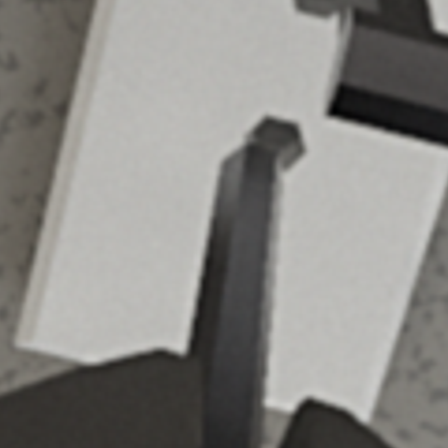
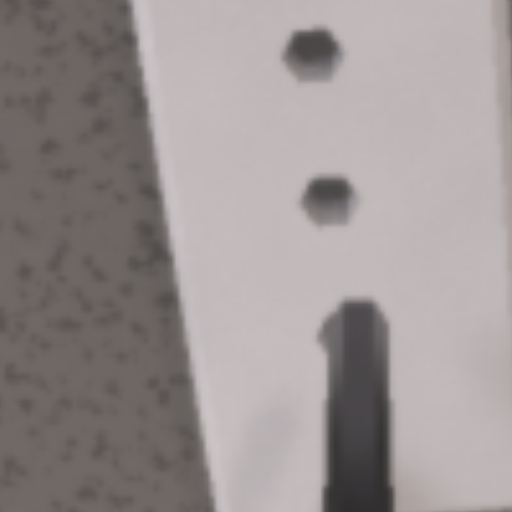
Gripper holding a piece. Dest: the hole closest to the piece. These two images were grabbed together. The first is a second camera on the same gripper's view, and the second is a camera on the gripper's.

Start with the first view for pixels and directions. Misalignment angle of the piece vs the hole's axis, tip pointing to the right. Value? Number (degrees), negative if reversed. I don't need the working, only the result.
0
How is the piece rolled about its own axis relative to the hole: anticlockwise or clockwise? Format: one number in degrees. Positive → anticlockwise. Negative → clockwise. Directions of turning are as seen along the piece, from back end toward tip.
-5
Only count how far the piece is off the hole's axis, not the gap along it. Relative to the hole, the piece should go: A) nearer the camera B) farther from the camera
B
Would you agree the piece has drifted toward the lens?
Yes
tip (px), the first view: [252, 170]
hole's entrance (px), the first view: [275, 144]
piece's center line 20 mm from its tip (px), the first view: [235, 294]
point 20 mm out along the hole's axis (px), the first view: [264, 246]
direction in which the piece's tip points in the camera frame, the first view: [-0.01, -0.34, 0.94]
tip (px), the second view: [358, 319]
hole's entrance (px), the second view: [329, 201]
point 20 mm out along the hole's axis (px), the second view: [326, 297]
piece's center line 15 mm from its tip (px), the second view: [358, 407]
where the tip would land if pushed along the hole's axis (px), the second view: [358, 239]
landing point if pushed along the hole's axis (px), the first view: [262, 94]
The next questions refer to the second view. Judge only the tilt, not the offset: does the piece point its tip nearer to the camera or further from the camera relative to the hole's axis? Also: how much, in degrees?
0°
